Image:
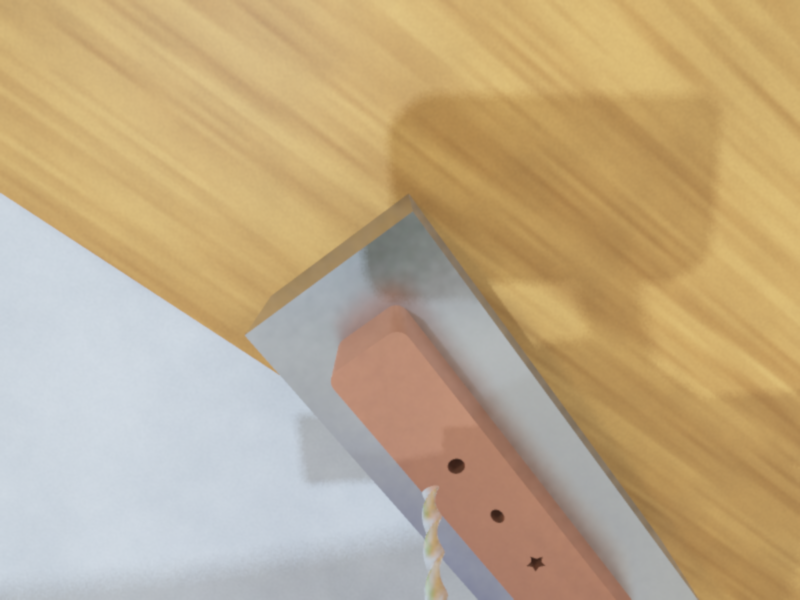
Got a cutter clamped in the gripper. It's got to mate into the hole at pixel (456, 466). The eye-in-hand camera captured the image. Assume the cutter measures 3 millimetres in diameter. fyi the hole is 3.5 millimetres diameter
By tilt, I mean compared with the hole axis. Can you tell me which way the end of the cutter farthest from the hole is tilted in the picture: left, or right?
Left
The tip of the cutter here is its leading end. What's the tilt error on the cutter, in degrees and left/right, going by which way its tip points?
2° right
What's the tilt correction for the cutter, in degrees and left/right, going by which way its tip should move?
2° left
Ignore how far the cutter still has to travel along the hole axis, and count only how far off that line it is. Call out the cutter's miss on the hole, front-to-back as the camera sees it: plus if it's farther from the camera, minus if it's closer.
-9.6 mm
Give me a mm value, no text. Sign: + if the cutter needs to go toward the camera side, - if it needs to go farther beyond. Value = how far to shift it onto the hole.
-9.6
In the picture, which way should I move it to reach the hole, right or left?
right
